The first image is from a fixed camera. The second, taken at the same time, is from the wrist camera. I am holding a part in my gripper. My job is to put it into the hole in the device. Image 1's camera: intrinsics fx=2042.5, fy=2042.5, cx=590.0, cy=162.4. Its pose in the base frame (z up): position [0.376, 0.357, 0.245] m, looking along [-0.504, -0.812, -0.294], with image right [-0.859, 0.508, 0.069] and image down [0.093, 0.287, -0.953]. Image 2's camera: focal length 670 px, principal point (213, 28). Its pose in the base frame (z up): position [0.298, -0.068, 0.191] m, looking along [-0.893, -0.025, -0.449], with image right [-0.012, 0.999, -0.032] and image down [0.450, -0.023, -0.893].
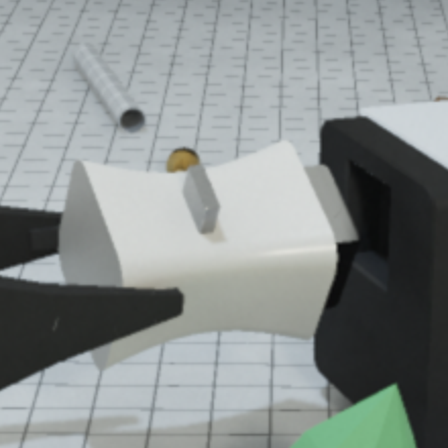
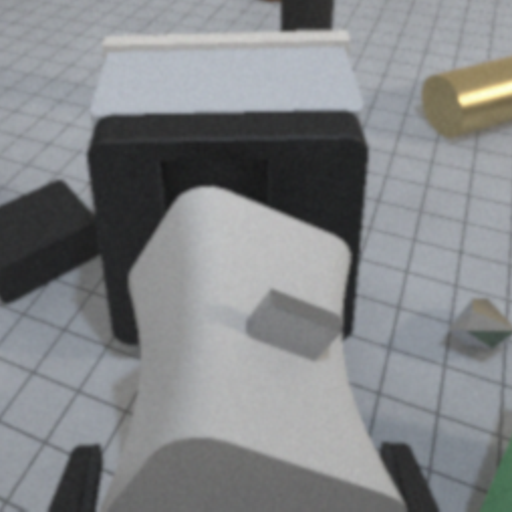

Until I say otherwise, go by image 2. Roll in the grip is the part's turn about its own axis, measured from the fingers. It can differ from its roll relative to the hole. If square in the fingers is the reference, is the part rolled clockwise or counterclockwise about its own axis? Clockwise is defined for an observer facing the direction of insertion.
Clockwise
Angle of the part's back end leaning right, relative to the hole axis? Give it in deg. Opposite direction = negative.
0
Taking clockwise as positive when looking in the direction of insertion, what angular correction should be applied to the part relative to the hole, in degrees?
-29°
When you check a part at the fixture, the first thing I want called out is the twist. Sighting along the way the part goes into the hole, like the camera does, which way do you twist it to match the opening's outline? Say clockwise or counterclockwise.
counterclockwise
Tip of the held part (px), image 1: (333, 235)
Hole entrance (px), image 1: (365, 223)
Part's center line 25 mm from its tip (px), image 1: (234, 247)
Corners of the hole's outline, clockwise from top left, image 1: (346, 159), (389, 189), (385, 288), (342, 254)
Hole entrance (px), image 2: (215, 204)
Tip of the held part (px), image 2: (236, 237)
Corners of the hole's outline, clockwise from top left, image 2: (160, 163), (268, 161), (267, 242), (166, 244)
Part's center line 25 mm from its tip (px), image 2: (239, 332)
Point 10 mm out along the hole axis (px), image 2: (215, 234)
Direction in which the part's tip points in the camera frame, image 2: [0.01, -0.45, 0.89]
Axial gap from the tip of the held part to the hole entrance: 11 mm
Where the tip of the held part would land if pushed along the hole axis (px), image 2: (236, 205)
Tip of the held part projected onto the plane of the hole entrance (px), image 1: (374, 230)
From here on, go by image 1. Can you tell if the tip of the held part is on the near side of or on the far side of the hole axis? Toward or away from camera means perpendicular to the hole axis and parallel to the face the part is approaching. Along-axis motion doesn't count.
Near side
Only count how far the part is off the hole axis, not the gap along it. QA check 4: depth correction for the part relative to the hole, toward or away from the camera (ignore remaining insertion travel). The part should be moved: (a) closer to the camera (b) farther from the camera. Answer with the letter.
b
